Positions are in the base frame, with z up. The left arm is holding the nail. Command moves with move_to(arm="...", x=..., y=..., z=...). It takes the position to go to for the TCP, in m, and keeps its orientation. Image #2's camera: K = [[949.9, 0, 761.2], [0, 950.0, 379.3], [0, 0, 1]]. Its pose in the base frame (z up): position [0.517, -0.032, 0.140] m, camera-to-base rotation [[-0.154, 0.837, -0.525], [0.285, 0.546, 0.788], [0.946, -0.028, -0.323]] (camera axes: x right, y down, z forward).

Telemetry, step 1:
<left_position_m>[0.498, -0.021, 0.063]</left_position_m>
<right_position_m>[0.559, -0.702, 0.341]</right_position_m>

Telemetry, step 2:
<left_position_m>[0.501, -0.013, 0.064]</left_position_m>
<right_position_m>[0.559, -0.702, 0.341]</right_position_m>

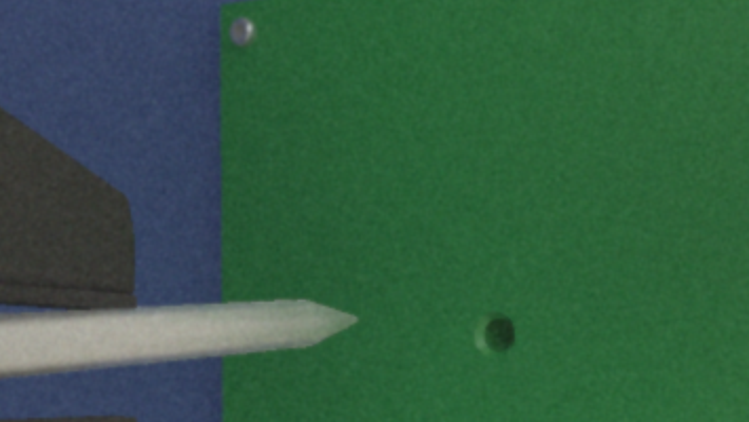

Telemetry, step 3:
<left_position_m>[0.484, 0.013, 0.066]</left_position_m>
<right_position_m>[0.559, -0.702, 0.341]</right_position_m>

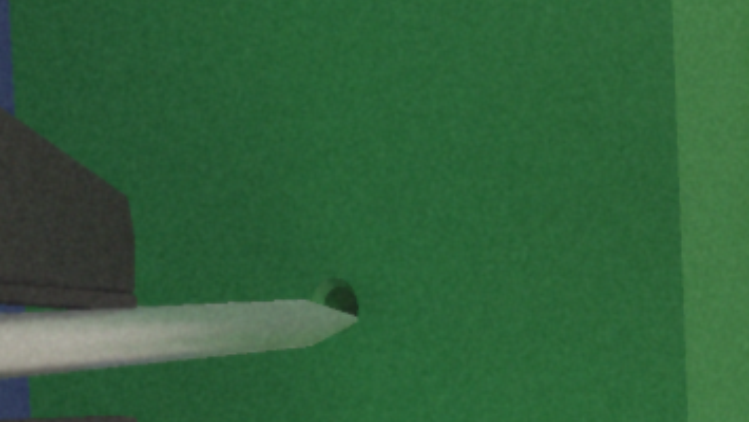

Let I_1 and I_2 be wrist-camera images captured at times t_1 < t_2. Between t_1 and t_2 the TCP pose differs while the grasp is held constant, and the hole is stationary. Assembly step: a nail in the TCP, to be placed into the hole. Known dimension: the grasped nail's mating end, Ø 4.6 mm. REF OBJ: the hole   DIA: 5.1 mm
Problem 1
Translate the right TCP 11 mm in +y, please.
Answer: move_to(arm="right", x=0.559, y=-0.691, z=0.341)
